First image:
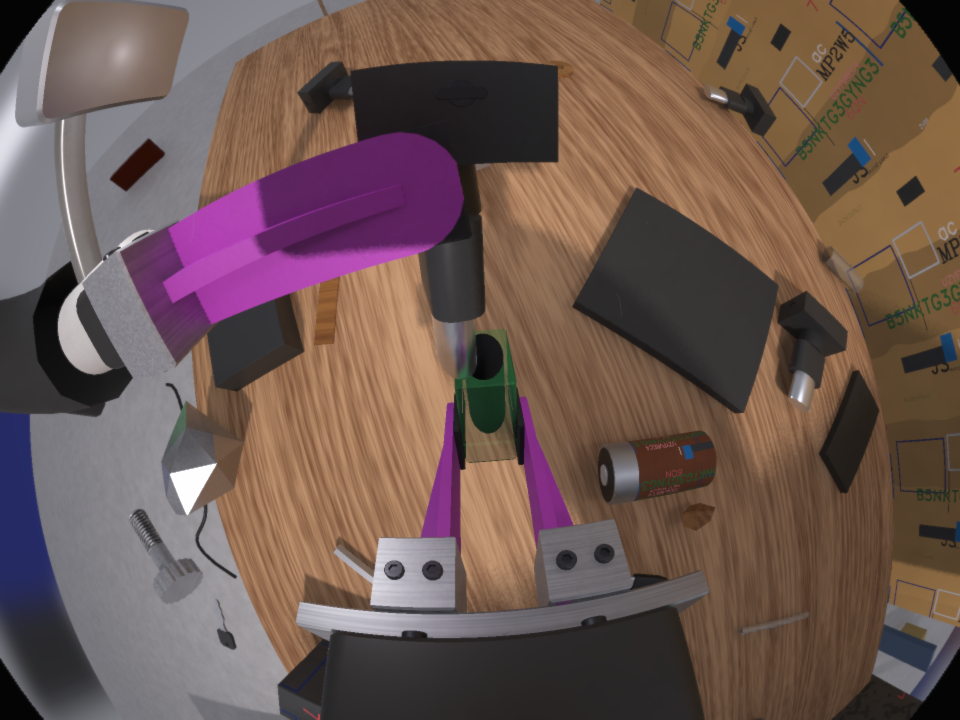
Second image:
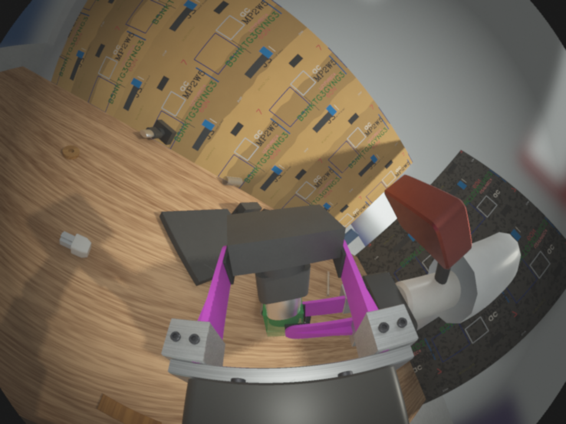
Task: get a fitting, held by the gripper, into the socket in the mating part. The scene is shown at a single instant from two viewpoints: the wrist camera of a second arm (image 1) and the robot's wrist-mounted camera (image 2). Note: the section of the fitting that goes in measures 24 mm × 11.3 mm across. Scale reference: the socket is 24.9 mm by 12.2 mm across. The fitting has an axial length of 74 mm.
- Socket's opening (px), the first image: [482, 354]
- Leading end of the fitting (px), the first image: [456, 355]
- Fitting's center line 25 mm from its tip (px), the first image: [449, 278]
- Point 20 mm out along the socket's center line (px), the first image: [477, 293]
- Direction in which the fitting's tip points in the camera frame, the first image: [0.04, 0.79, 0.62]
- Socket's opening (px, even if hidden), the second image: [282, 305]
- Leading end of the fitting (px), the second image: [283, 313]
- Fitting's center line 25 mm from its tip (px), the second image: [283, 289]
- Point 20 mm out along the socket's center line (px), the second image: [281, 287]
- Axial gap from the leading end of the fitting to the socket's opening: 0.7 mm
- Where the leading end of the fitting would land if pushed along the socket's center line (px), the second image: [283, 314]
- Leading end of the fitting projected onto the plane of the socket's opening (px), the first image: [456, 357]
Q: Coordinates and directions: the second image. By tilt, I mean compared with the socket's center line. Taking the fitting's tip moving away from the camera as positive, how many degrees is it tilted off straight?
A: -1.8°
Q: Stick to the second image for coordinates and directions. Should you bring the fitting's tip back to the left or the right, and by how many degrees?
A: The right, 2.3°
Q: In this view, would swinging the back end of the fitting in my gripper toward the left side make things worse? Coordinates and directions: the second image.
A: No
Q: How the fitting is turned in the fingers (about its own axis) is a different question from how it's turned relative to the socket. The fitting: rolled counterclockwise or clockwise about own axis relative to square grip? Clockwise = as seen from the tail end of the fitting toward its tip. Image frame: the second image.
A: Counterclockwise
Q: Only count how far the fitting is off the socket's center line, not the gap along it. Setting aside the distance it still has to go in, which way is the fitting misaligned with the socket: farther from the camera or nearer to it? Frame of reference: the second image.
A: Nearer
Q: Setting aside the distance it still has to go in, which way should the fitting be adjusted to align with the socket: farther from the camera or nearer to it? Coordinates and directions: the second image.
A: Farther
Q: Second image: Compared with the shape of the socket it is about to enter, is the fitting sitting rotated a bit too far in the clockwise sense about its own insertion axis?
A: No
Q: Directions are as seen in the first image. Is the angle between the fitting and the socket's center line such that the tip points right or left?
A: Left
